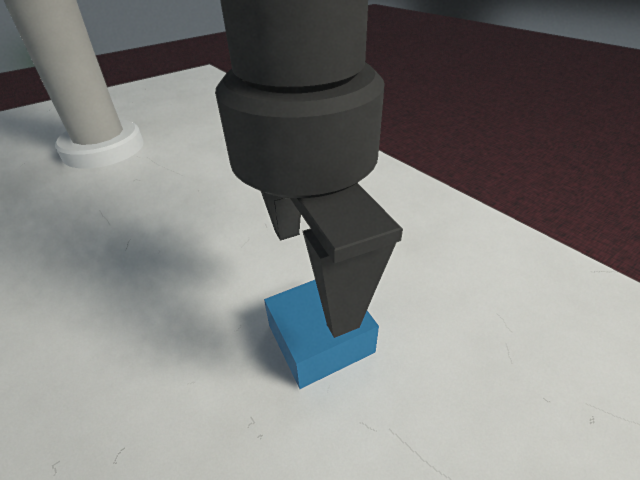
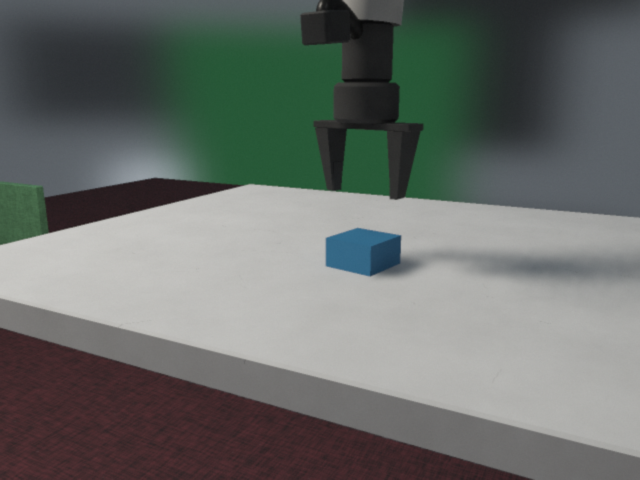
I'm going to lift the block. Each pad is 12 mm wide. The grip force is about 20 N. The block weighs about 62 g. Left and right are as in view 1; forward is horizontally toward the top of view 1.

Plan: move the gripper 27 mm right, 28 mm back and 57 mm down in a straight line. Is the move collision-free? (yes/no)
no
